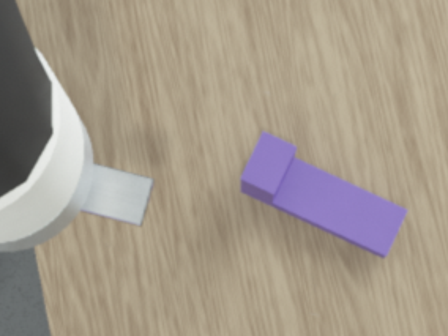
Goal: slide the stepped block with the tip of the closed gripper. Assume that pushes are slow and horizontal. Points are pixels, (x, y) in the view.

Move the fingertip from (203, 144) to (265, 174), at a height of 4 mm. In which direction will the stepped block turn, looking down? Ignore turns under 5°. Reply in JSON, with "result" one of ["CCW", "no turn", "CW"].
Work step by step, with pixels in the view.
In the view, it goes mostly right.
The center of mass is at (305, 190).
The push's line passes through the center of mass.
Pushing right, through the center of mass, slides it with almost no turn.
Answer: {"result": "no turn"}
